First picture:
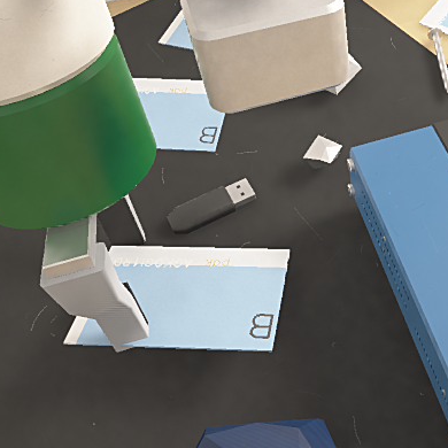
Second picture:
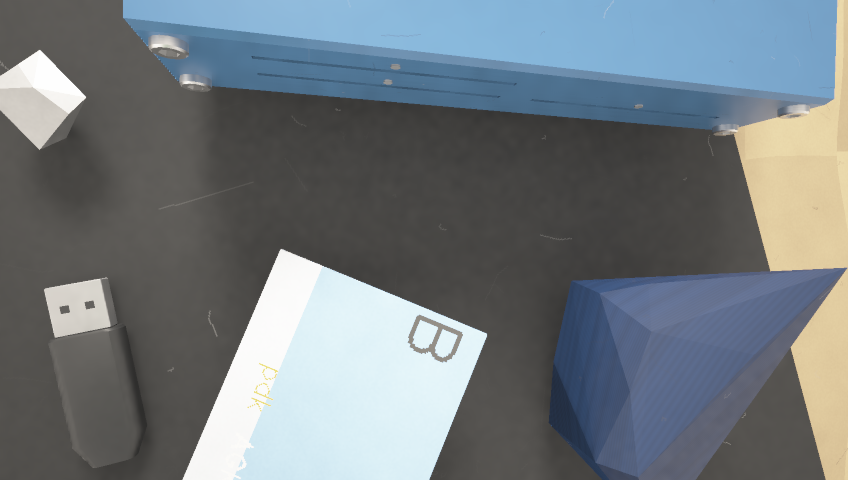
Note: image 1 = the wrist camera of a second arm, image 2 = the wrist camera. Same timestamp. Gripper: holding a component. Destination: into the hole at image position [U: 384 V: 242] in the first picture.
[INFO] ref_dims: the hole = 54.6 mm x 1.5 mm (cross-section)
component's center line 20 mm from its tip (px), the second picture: (351, 368)
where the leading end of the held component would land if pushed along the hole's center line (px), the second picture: (387, 96)
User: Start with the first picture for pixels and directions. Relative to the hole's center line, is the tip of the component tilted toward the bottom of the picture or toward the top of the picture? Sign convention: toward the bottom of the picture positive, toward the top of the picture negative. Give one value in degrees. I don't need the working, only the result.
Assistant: +18.2
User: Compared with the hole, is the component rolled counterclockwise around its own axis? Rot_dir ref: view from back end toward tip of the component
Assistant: yes
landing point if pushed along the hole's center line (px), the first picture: (384, 264)
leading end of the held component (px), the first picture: (281, 296)
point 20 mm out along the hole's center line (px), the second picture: (390, 169)
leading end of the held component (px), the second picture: (383, 291)
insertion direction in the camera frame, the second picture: [0.02, -1.00, -0.01]
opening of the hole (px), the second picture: (392, 71)
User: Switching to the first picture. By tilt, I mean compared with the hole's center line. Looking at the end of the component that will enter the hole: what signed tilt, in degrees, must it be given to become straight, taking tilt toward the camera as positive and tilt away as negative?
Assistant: -11.5°
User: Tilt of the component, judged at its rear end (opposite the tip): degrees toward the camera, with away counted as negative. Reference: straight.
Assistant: -11.5°
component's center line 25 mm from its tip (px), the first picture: (224, 294)
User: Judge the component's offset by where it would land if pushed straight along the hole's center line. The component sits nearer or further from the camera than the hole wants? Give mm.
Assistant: Further, 14.6 mm.
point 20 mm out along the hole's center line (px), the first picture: (339, 256)
